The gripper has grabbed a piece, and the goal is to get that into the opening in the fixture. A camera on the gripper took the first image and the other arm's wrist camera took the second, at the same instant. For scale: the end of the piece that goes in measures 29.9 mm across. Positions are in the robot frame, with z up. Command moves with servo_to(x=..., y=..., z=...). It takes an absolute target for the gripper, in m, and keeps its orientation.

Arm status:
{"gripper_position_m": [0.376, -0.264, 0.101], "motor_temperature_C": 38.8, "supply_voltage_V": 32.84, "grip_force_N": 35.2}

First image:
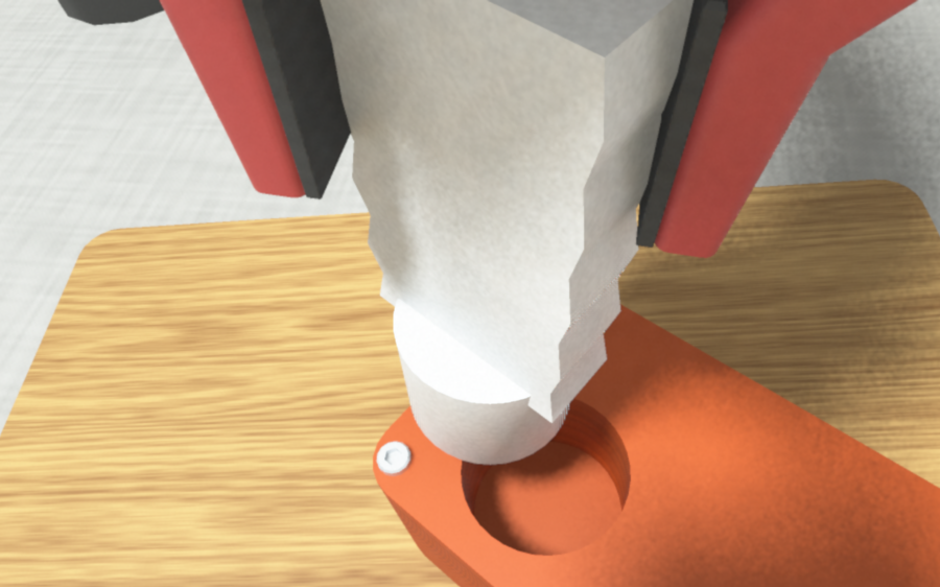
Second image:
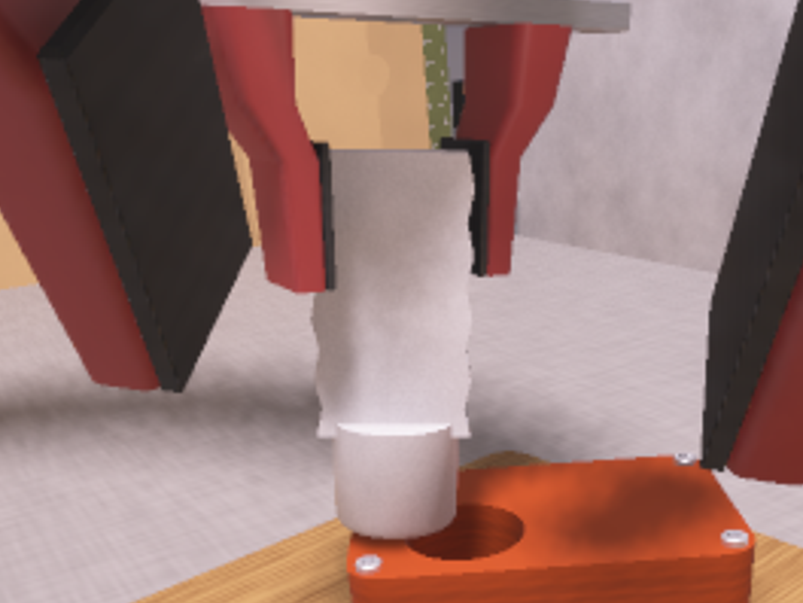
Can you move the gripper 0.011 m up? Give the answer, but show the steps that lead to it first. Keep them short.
Now at [0.376, -0.264, 0.101]
Move by [0.000, 0.000, 0.011]
x: 0.376 + 0.000 = 0.376
y: -0.264 + 0.000 = -0.264
z: 0.101 + 0.011 = 0.112
Answer: servo_to(x=0.376, y=-0.264, z=0.112)
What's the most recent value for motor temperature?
38.8 C
